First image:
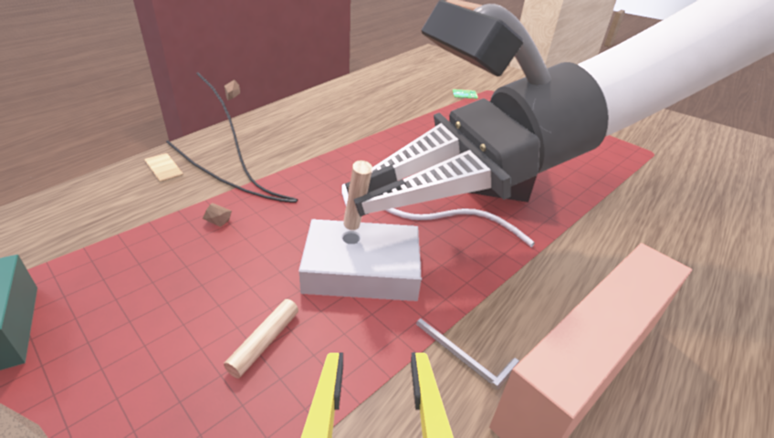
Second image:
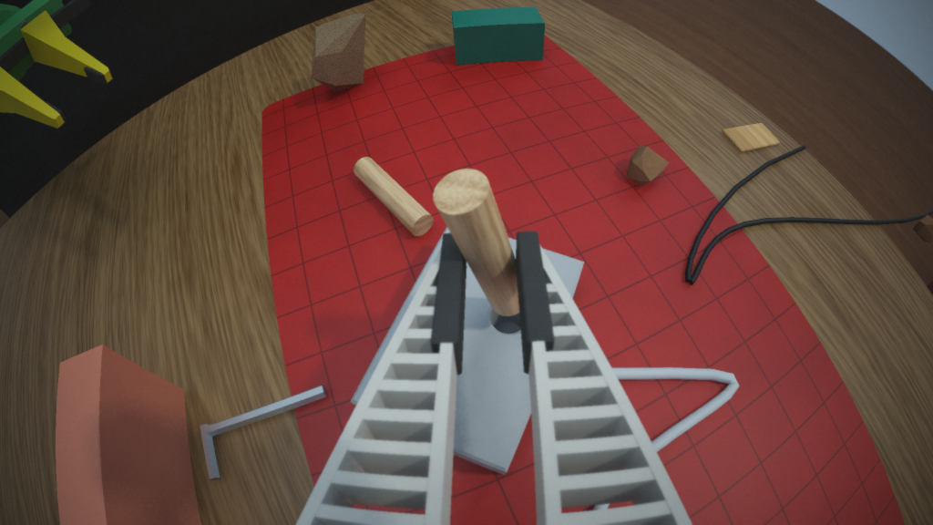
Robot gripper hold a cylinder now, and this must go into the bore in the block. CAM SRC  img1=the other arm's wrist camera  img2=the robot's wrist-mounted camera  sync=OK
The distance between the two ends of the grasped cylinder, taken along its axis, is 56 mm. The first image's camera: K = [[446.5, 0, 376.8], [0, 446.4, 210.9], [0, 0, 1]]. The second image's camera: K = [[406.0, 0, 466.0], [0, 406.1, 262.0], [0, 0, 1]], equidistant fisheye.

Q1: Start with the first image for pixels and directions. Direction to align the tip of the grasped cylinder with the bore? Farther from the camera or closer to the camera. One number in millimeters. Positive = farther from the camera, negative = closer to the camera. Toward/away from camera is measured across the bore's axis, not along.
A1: +0.3
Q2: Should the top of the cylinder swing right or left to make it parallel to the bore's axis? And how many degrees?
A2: Left, 6°
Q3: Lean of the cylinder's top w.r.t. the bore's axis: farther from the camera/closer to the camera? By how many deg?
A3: Closer, 11°
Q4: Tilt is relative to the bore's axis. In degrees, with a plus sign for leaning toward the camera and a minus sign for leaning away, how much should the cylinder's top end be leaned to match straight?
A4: -11°
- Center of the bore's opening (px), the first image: (351, 237)
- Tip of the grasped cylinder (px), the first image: (351, 223)
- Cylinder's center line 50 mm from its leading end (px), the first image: (361, 173)
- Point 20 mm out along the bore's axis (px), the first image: (351, 216)
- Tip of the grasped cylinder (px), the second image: (508, 298)
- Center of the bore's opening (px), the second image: (508, 315)
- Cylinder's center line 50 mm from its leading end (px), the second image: (468, 207)
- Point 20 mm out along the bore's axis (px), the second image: (510, 288)
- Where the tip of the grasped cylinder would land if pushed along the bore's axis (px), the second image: (507, 315)
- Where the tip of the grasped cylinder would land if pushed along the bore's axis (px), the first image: (351, 237)
